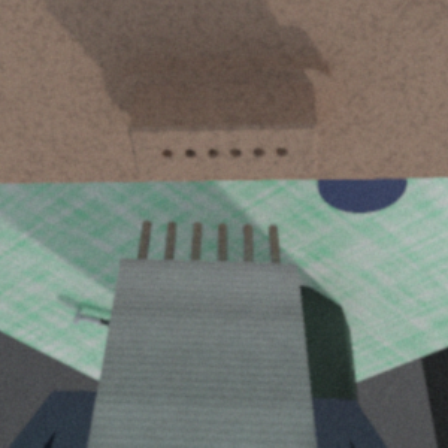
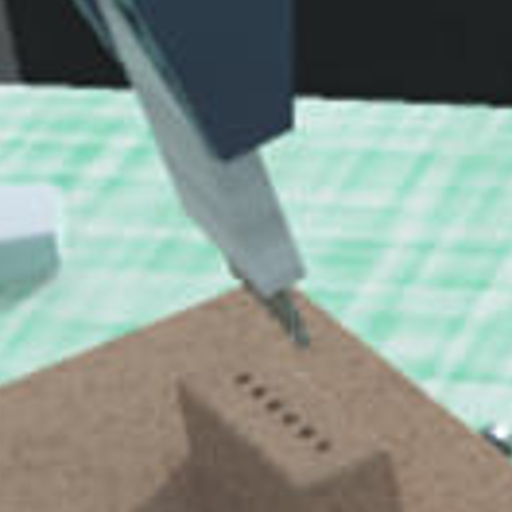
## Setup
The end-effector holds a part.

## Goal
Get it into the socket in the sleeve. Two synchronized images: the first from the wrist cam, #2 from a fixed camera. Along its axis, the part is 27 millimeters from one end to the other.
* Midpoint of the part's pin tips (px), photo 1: (210, 226)
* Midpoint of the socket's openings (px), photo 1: (224, 153)
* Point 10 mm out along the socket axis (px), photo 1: (220, 228)
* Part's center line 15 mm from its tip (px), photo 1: (205, 358)
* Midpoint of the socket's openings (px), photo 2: (281, 411)
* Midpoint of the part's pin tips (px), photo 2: (271, 309)
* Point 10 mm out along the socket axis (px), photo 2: (259, 299)
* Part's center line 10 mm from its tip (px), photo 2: (227, 201)
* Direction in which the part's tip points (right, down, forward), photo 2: [0.23, 0.83, 0.51]
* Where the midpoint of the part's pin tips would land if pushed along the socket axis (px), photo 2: (291, 416)
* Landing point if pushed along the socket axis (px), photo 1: (214, 155)

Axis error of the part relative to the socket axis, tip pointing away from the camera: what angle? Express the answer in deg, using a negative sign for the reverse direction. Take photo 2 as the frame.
1

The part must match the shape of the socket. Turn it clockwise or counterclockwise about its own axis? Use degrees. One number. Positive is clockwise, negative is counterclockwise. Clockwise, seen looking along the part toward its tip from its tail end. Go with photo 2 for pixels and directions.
-6

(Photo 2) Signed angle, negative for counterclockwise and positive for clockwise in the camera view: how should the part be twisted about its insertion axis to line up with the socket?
-6°

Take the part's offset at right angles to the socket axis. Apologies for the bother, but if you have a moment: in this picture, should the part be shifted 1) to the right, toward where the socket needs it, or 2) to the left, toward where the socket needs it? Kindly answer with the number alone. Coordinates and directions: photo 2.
2

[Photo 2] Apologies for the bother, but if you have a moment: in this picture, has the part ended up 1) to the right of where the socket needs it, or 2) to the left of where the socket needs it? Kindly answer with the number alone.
1

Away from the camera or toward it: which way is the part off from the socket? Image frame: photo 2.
toward

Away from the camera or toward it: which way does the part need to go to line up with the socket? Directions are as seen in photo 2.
away

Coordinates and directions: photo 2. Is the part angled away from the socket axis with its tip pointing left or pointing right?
Right

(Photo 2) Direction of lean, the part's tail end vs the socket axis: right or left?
Left
